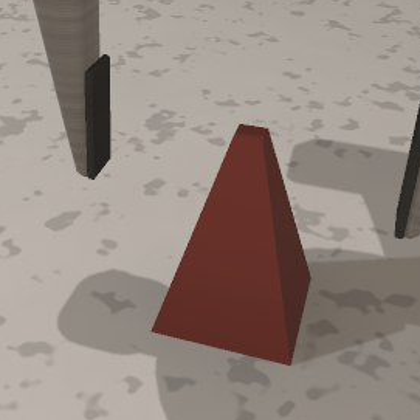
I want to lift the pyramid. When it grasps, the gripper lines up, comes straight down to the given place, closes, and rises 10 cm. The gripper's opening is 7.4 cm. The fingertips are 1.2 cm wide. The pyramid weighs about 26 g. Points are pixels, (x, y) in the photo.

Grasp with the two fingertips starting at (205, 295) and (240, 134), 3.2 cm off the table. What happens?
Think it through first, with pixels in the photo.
Way in: clear.
The fingers overlap it by 2.1 cm from their tips.
Width at the pads: 1.8 cm
Once gripped, the pads press on it about 15° from head-on.
Weight: about 26 g
Center of mass: (239, 256), 0.4 cm horizontally from the middle of where it's gripped
The pads can hold that.
Answer: It's held firmly, and lifts cleanly.
